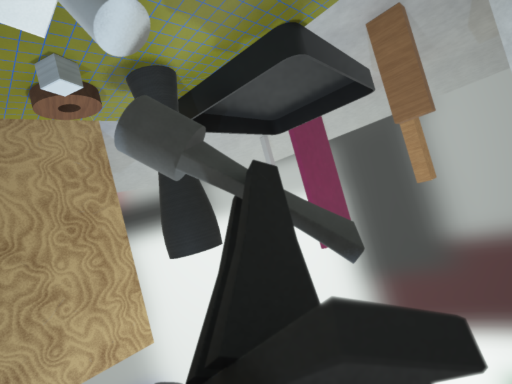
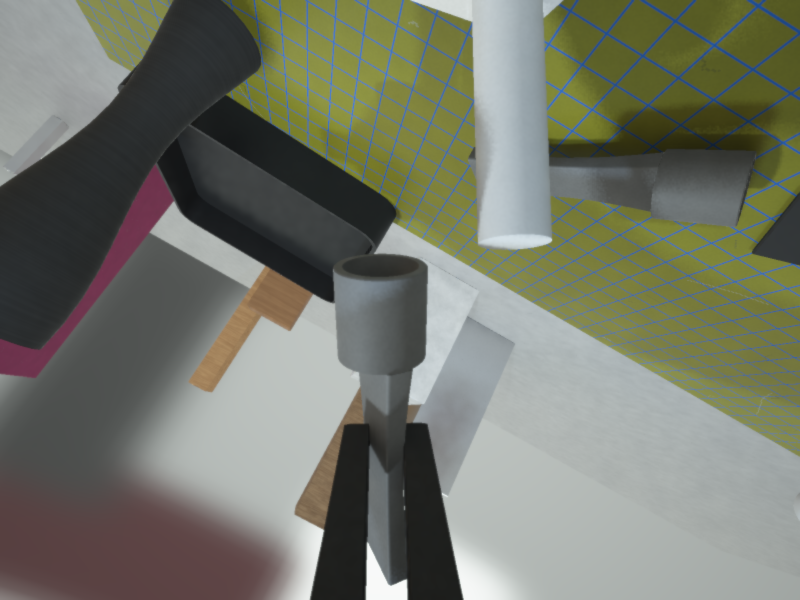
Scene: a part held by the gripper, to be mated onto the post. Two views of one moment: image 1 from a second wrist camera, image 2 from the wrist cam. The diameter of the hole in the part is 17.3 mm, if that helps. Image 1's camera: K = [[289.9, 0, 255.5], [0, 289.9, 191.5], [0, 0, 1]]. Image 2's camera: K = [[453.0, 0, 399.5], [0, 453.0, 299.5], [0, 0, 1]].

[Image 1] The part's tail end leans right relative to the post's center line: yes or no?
Yes
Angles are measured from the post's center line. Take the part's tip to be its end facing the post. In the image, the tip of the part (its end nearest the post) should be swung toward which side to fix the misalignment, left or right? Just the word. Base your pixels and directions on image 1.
right
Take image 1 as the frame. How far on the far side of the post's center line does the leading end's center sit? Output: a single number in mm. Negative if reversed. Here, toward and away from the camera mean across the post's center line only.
24
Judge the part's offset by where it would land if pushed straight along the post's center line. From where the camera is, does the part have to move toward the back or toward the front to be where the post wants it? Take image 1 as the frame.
front
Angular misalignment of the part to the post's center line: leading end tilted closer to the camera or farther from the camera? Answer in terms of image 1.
Closer
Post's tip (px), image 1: x=123, y=28
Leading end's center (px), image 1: x=133, y=123
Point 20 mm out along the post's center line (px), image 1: x=166, y=71
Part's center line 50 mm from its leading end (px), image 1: x=262, y=192
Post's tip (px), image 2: x=514, y=242
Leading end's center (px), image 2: x=380, y=265
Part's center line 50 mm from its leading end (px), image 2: x=383, y=448
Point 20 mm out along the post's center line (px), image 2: x=517, y=333
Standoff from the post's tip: 5 mm
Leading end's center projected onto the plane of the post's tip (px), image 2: x=380, y=245
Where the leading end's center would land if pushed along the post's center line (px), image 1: x=126, y=115
